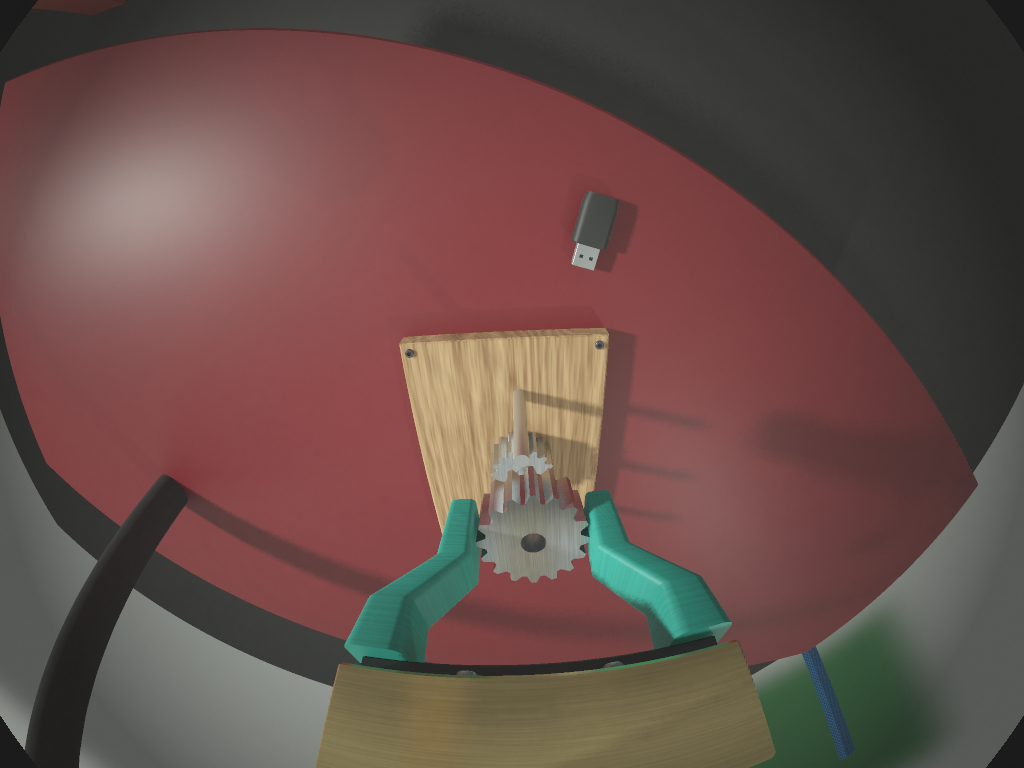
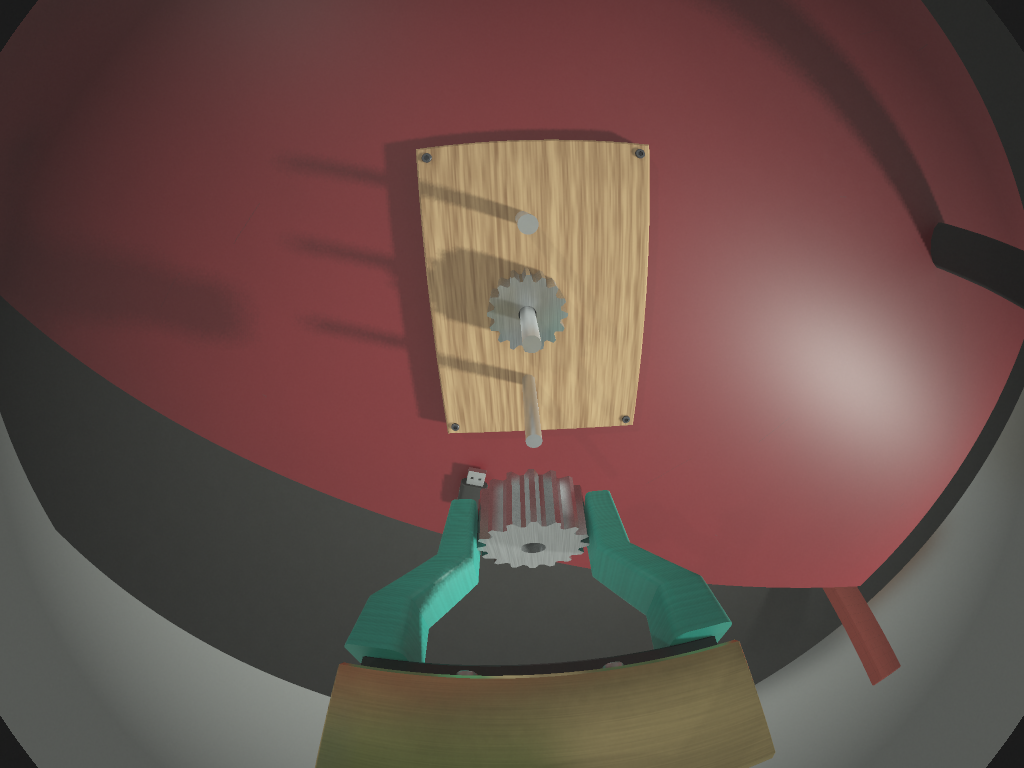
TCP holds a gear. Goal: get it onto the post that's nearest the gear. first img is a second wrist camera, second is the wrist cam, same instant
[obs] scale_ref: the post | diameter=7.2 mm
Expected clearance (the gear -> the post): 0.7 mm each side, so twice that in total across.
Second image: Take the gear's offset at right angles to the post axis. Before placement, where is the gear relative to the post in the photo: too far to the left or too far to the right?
It's too far to the left.

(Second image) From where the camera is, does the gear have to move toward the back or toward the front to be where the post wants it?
front

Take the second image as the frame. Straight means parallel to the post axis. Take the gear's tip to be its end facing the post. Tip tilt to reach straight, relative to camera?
14° away from the camera.
